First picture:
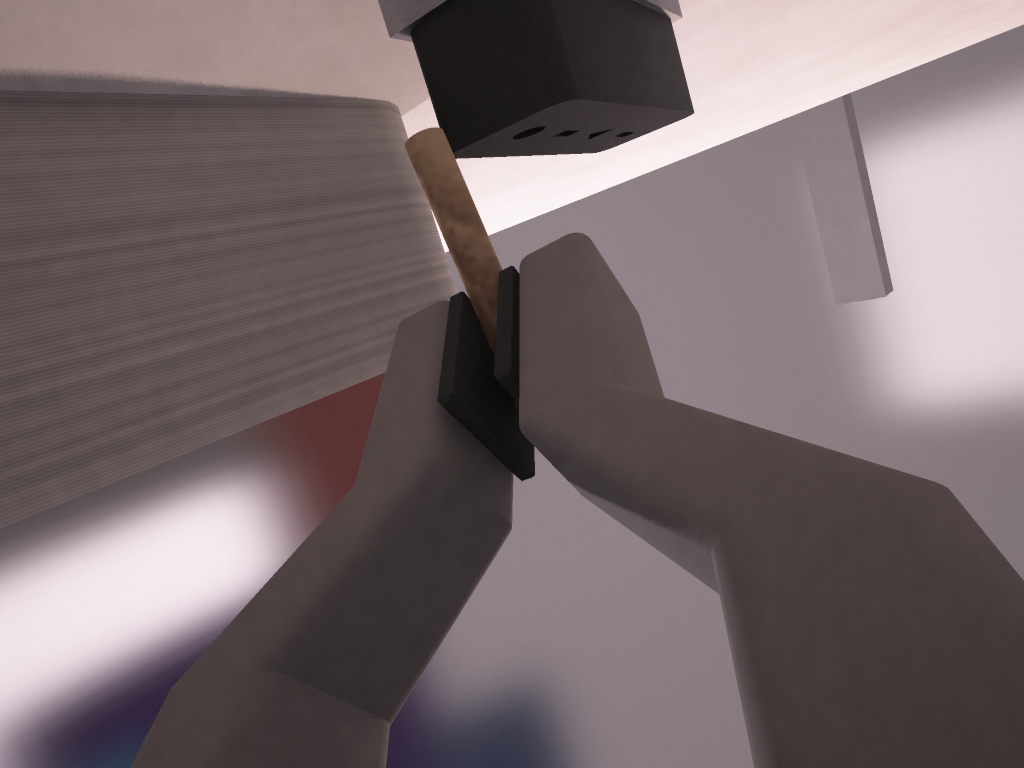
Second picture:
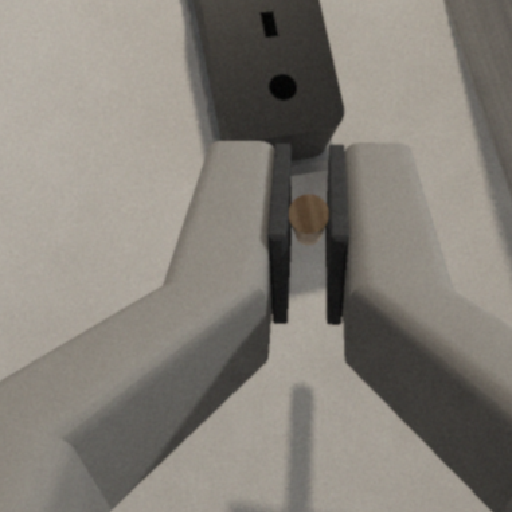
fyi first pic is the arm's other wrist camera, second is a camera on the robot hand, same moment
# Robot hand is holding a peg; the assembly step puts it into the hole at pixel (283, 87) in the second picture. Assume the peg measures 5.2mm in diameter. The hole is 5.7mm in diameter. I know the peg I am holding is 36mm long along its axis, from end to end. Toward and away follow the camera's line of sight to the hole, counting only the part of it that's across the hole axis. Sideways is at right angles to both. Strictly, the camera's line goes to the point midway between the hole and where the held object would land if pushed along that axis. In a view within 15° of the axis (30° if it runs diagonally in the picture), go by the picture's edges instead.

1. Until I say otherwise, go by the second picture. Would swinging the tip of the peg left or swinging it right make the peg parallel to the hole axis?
left

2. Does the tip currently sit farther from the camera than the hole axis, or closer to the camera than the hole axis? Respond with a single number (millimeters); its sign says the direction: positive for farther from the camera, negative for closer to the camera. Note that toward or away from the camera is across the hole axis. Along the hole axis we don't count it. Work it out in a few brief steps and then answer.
The second picture: tip at [308, 231], hole at [283, 87]
The first picture: tip at [424, 138], hole at [528, 132]
Let g be the gap along the axis, d the offset away from the second picture's camera, and s the offset to the right in the second picture
s ≈ 16.2 mm
In the second picture it looks -24.2 mm out along the axis: 0.42 g + 0.9 d - 0.15 s = -24.2
In the first picture it looks -3.4 mm out along the axis: 0.98 g + 0.18 d - 0.02 s = -3.4
Solving: g = 1.4 mm, d = -24.9 mm
Final answer: -24.9

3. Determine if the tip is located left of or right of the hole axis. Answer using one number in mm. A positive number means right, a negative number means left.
16.2

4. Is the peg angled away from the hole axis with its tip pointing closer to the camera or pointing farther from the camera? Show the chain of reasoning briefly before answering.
If it were straight, the peg would be seen about 13° from end-on
It's seen about 4° from end-on
Its back end leans 13 - 4 = 9° closer to the camera, so its tip points farther from the camera
Final answer: farther
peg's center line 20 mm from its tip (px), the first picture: [486, 285]
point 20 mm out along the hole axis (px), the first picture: [564, 252]
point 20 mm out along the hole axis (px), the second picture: [296, 37]
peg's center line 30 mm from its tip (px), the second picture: [308, 217]
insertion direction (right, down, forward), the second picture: [-0.14, 0.16, 0.98]
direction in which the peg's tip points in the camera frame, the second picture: [0.01, 0.05, 1.00]
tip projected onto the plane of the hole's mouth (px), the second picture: [307, 233]
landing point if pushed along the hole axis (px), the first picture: [420, 126]

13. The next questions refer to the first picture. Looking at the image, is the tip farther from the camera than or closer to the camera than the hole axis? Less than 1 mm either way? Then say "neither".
closer

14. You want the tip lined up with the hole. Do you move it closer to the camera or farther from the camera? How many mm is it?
farther, 26.1 mm
